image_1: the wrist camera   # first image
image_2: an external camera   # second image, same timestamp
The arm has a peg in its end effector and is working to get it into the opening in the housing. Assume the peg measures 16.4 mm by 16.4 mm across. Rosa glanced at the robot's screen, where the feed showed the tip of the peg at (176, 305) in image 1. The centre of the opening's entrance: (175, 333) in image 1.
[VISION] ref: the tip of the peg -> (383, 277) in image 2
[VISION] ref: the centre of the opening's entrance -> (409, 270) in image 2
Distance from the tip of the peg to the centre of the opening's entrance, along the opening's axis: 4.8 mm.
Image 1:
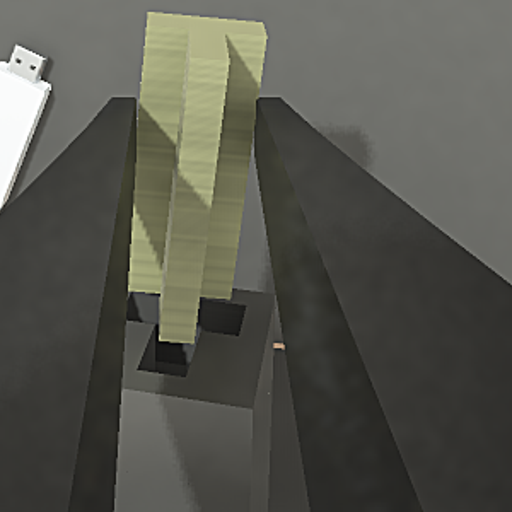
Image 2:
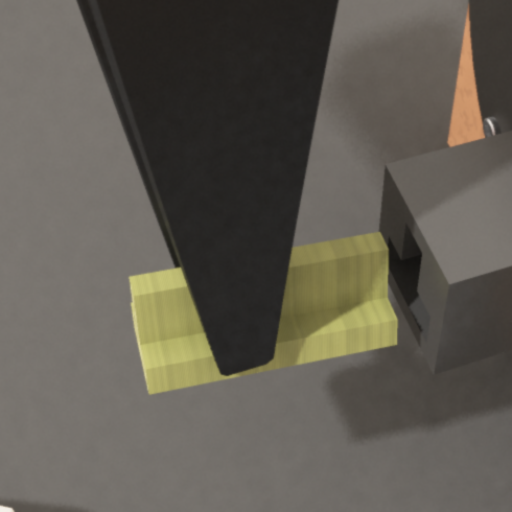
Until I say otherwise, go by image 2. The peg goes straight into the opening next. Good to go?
Not yet. Tilt the peg's rear end 5.5° down in the image and 2.4° closer to the camera, pivoting on its leading end. Twist it 12.9° clockwise, as seen from its rear end. Then push it straight in.
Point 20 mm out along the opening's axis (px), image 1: (176, 211)
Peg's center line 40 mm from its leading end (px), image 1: (206, 50)
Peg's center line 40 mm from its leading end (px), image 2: (148, 321)
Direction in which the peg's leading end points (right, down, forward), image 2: [0.96, -0.17, 0.23]
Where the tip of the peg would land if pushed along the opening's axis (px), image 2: (409, 269)
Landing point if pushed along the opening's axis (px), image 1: (176, 333)

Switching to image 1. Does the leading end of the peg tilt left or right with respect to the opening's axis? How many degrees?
Left, 5.6°
